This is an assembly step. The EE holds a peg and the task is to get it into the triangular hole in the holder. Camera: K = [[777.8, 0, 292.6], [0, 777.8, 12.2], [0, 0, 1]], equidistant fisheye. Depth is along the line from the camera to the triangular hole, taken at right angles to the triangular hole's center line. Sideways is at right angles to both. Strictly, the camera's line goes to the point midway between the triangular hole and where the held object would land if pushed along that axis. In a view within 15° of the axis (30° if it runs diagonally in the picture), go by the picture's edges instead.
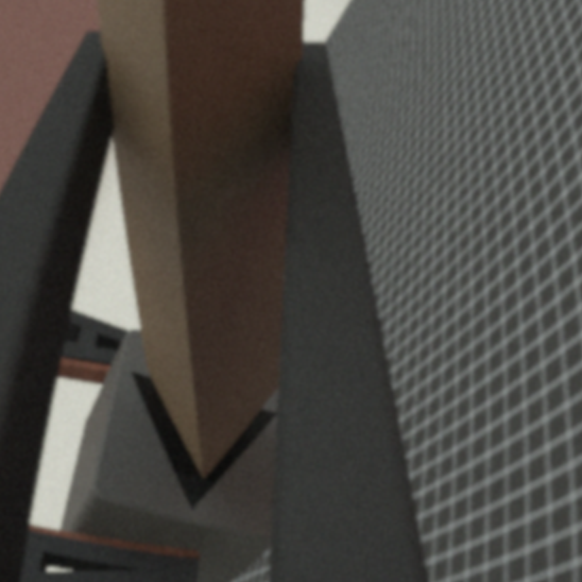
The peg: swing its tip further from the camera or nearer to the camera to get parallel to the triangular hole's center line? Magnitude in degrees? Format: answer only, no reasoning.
Nearer, 12°

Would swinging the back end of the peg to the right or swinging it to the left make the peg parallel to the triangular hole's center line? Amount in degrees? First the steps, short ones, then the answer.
Tip at (212, 410)
50 mm back along its center line: (195, 150)
If it were straight, that would be at (370, 166)
The difference has a component of 151.7 px to the left
At about 9.62 px/mm, that's 151.7 / 9.62 = 15.8 mm
Its back end leans asin(15.8 / 50) = 18° that way, so its tip points to the right
Final answer: Right, 18°

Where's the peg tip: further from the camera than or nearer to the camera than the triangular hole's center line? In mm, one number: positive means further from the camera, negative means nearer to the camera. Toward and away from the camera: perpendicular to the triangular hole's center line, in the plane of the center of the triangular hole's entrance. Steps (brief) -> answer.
Tip at (212, 410), triangular hole at (201, 430)
Gap along the axis ≈ 5.6 mm
Pushed straight in, it lands at (200, 428)
Its miss has a component of 0.4 px further from the camera
Scale that way ≈ 5.21 px/mm
Offset = 0.4 / 5.21 = 0.1 mm
Final answer: 0.1
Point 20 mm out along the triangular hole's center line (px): (249, 358)
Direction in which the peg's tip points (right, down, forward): [-0.04, 0.87, 0.49]
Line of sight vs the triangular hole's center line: 36°
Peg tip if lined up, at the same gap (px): (213, 412)
